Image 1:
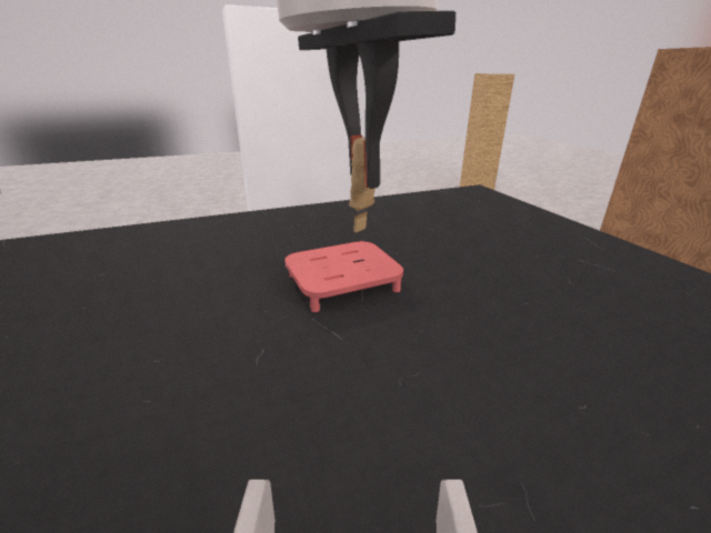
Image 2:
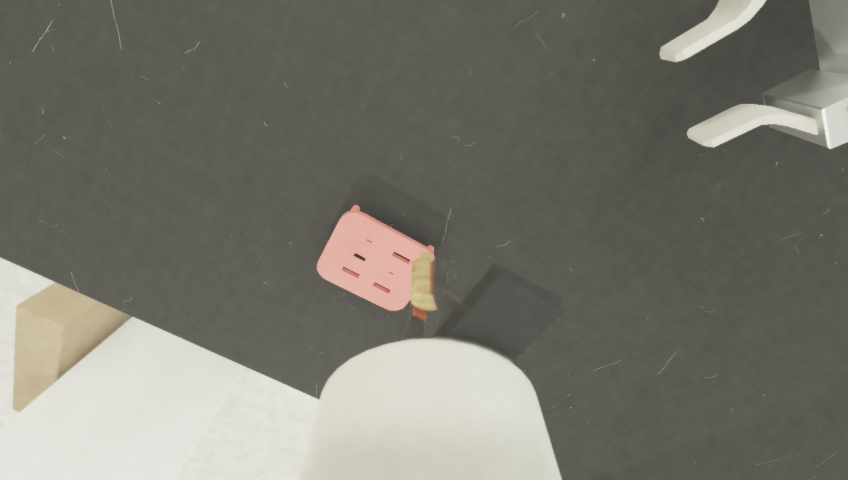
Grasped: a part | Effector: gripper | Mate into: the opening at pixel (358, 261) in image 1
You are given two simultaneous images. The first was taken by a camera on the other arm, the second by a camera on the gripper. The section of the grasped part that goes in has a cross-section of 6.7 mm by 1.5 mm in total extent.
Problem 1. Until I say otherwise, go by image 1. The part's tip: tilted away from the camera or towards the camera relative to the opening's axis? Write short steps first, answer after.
If it were straight, the part would be seen about 68° from end-on
It's seen about 61° from end-on
Its back end leans 68 - 61 = 7° towards the camera, so its tip points away from the camera
=> Away

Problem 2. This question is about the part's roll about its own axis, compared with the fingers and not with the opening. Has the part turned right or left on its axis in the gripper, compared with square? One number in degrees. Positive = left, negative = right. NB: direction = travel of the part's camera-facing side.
-20

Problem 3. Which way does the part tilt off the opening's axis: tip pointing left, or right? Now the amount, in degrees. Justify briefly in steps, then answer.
Tip at [359, 229]
20 mm back along its center line: [362, 191]
If it were straight, that would be at [360, 189]
The difference has a component of 2.7 px right
At about 2.21 px/mm, that's 2.7 / 2.21 = 1.2 mm
Its back end leans asin(1.2 / 20) = 3° that way, so its tip points left
=> 3° left

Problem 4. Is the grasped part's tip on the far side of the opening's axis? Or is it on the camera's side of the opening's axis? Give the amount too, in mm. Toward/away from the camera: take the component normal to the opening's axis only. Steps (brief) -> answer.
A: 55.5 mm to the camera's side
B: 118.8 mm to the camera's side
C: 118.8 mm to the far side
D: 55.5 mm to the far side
Image 1: tip at [359, 229], opening at [358, 261]
Image 2: tip at [426, 253], opening at [359, 257]
Let g be the gap along the axis, d the offset away from image 1's camera, and s the offset to the right in image 1
s ≈ 0.4 mm
In image 1 it looks 14.9 mm out along the axis: 0.9 g + 0.44 d = 14.9
In image 2 it looks 28.5 mm across the axis (right is positive): -0.52 d - 0.86 s = 28.5
Solving: g = 43.7 mm, d = -55.5 mm
=> A

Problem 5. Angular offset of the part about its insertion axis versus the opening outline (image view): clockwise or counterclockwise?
counterclockwise
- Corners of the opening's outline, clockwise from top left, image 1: [352, 261], [362, 259], [364, 260], [354, 262]
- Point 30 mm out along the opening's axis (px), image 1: [359, 218]
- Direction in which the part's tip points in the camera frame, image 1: [-0.07, 0.82, 0.57]
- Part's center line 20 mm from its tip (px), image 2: [426, 272]
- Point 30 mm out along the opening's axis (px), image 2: [347, 285]
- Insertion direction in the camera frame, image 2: [0.07, -0.49, 0.87]
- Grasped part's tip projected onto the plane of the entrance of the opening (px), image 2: [430, 214]
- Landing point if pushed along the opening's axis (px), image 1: [358, 307]

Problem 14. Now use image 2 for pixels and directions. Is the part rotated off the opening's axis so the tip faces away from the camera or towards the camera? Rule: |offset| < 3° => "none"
Away

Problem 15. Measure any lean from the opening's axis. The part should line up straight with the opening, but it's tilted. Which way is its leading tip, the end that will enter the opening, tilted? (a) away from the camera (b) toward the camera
a

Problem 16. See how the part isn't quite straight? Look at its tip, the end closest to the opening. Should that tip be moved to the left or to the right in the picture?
Right

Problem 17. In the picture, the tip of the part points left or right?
left
